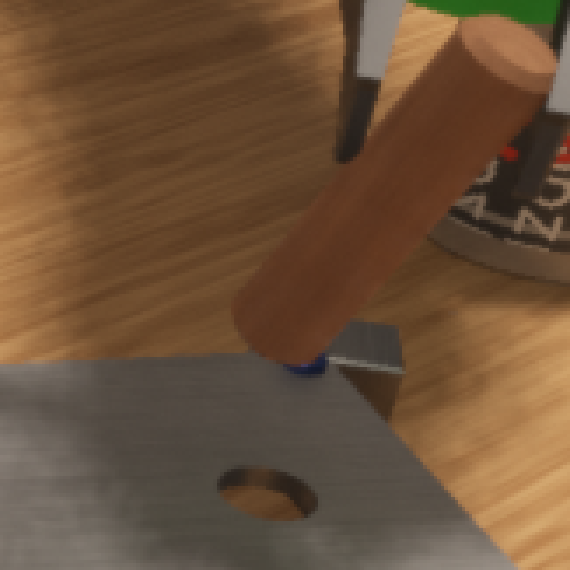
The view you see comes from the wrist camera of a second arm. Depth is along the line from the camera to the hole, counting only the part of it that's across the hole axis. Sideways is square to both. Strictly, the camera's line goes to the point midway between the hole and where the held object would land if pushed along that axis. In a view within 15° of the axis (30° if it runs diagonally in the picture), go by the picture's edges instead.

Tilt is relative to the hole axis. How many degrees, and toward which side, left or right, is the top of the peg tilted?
21.3 degrees, right
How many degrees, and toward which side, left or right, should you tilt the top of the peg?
21.3 degrees, left
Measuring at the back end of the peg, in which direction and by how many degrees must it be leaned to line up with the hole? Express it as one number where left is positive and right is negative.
+21.3°
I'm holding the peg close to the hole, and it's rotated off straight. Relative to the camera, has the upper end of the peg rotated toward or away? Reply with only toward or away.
toward
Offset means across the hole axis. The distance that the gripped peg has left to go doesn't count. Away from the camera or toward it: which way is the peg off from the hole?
away
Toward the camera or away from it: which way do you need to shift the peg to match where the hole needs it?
Toward
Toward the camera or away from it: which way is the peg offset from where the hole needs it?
Away
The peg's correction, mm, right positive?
5.8 mm
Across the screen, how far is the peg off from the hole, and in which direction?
5.8 mm to the left
